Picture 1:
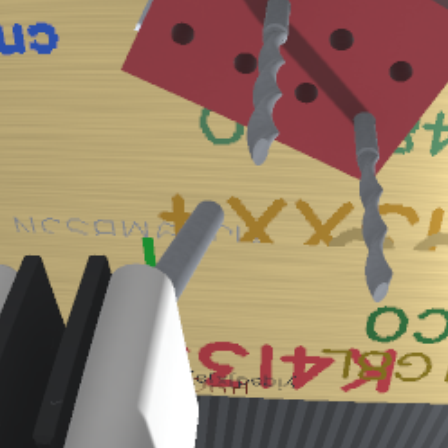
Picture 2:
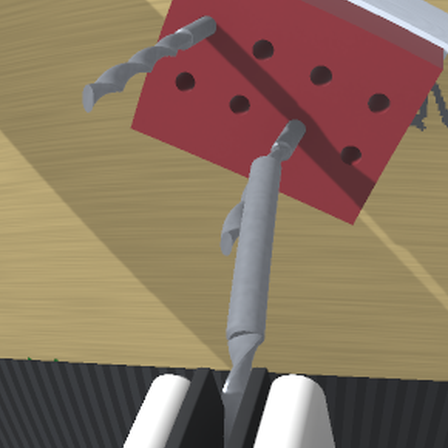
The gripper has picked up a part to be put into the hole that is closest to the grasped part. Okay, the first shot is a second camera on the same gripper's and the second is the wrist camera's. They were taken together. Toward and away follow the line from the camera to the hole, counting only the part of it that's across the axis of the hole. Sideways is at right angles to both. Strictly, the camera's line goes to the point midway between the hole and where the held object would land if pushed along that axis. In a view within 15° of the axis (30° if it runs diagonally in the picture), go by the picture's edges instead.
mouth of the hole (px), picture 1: (245, 63)
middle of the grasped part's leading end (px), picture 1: (210, 213)
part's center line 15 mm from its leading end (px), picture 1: (176, 265)
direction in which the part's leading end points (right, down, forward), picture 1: [0.11, -0.44, 0.89]
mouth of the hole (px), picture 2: (321, 76)
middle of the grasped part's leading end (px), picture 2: (266, 166)
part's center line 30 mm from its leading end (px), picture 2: (242, 367)
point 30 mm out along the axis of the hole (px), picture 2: (283, 128)
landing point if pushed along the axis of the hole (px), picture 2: (325, 77)
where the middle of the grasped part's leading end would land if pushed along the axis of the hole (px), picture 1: (240, 61)
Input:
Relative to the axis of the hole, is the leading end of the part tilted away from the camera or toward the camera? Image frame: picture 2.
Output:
toward
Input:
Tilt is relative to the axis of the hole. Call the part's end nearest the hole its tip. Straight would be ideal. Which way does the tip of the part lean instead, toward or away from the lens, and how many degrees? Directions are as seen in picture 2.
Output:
Toward the lens, 9°
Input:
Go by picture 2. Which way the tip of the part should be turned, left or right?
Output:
It should be turned to the right.
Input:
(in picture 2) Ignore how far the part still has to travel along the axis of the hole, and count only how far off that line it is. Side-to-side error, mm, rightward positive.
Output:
0.9 mm
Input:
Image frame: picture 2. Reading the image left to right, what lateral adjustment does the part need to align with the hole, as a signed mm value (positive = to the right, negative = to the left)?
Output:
-0.9 mm
